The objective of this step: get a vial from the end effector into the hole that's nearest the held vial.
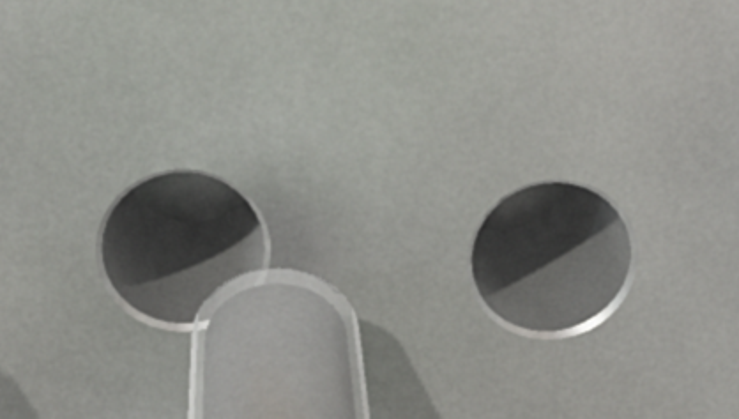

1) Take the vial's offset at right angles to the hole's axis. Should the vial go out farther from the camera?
No
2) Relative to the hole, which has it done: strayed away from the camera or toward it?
away
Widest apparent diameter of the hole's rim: 164 px
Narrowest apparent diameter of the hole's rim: 151 px
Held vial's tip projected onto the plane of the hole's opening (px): (272, 285)
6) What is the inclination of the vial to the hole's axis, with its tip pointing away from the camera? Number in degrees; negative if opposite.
-12
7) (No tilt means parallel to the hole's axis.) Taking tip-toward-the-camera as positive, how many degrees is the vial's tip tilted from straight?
12 degrees
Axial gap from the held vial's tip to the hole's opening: 10.8 mm
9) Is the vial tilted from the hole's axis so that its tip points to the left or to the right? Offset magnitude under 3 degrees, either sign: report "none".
none
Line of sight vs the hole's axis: 24 degrees
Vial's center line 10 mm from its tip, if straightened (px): (278, 377)
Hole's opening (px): (183, 251)
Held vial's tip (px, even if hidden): (275, 330)
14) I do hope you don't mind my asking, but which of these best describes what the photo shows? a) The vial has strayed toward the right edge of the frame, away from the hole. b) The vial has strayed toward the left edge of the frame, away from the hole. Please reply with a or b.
a
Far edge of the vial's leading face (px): (273, 388)
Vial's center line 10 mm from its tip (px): (277, 396)
